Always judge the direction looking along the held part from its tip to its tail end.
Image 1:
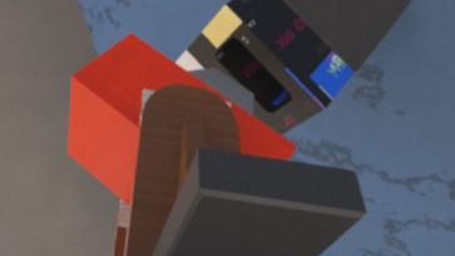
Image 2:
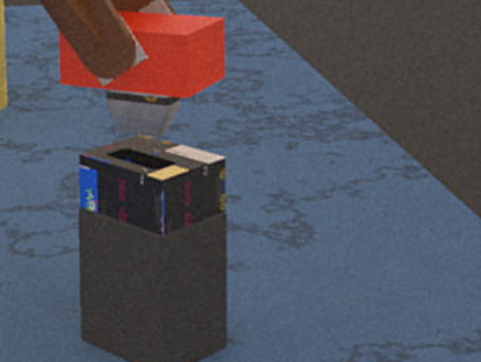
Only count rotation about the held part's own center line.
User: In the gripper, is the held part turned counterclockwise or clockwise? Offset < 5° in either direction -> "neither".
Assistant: neither
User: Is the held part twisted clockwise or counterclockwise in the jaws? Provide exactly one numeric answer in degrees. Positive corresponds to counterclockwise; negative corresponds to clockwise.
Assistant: 1
